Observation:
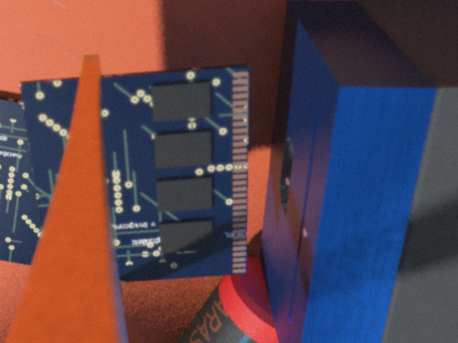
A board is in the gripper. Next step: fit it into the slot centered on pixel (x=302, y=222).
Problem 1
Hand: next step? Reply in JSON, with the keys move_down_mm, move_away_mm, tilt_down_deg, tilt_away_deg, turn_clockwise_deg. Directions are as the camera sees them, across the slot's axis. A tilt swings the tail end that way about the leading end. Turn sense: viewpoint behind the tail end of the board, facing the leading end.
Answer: {"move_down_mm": 11.4, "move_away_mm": -8.1, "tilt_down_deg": -6, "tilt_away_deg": 1, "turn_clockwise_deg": 1}
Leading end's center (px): x=247, y=176
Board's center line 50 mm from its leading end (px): x=61, y=189
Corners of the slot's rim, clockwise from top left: x=317, y=107, x=319, y=112, x=290, y=321, x=288, y=315
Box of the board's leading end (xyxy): [245, 68, 249, 270]
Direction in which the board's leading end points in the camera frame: [1.00, -0.08, -0.02]
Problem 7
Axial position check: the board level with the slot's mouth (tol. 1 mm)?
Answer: No
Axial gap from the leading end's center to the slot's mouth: 12.2 mm
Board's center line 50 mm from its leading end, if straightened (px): x=62, y=171
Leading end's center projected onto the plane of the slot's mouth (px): x=293, y=177
